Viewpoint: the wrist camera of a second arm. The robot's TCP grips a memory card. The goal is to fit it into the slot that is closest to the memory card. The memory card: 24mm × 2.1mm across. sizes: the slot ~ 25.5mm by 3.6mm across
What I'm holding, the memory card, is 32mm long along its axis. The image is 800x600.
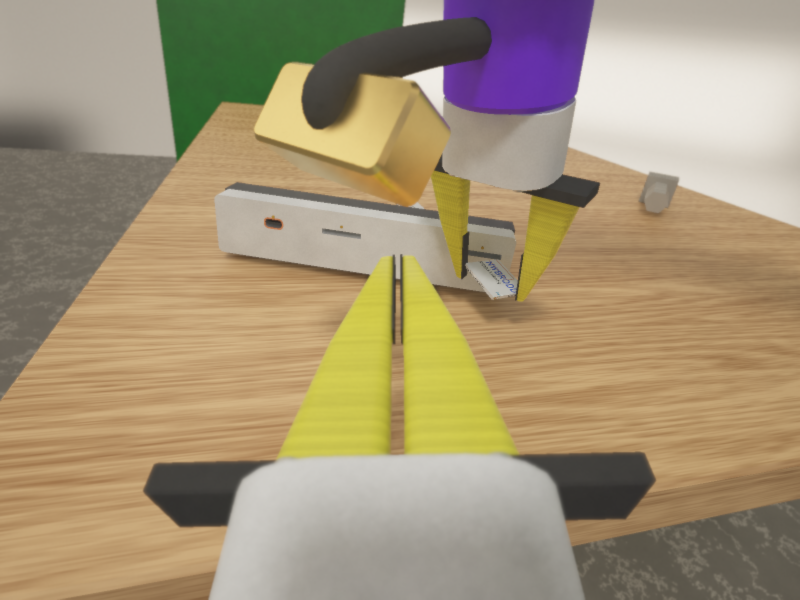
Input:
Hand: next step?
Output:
Swing the memory card's tail end 27 deg left and 22 deg closer to the camera, pivoting on its leading end. Twist it 2 deg counterclockwise, as seen from its tail end. Move the memory card 1 mm closer to the camera. Then guide it straight in.
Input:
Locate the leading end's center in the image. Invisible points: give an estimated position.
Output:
[481, 262]
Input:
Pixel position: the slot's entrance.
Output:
[481, 254]
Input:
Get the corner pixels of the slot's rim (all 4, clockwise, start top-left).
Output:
[461, 248], [502, 254], [500, 260], [460, 254]
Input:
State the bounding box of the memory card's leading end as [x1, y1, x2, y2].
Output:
[464, 259, 497, 265]
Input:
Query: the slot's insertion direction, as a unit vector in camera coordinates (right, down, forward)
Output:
[0.13, -0.46, 0.88]
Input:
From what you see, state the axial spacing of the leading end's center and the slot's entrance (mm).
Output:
9 mm
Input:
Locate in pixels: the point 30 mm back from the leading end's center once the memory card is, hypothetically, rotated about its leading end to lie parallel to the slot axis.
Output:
[482, 283]
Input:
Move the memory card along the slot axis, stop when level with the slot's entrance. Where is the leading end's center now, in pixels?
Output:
[480, 256]
